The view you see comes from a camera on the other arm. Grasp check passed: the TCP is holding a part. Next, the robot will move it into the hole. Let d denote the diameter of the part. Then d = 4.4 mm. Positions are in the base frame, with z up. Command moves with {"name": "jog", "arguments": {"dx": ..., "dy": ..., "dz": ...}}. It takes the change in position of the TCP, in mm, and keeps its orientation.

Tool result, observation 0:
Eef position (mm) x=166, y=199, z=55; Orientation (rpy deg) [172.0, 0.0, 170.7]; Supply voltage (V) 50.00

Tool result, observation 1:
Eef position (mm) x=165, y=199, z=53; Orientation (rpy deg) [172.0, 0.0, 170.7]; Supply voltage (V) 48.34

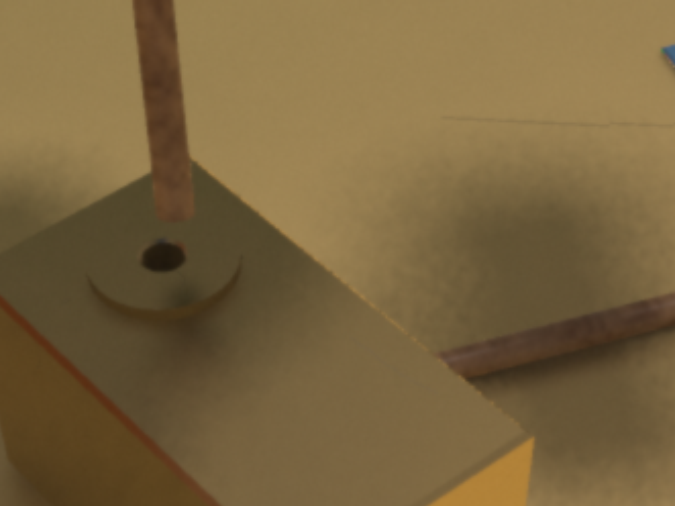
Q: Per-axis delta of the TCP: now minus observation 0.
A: x=-1, y=0, z=-2

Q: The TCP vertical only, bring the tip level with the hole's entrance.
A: {"name": "jog", "arguments": {"dx": 0, "dy": 0, "dz": -7}}
